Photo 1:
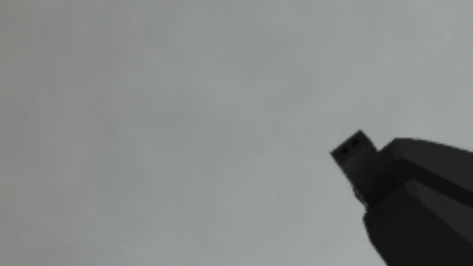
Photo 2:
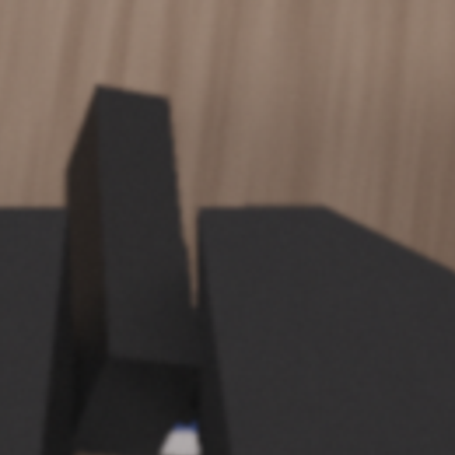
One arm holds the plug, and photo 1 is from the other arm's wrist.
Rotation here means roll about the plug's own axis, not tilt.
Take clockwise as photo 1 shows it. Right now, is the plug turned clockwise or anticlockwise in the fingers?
Anticlockwise
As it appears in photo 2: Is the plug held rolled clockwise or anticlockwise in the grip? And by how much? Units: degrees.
Clockwise, 16°
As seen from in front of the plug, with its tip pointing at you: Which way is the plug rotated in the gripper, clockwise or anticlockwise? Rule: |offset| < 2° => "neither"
Anticlockwise
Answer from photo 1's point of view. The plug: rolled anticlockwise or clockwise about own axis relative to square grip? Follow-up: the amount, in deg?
Anticlockwise, 16°
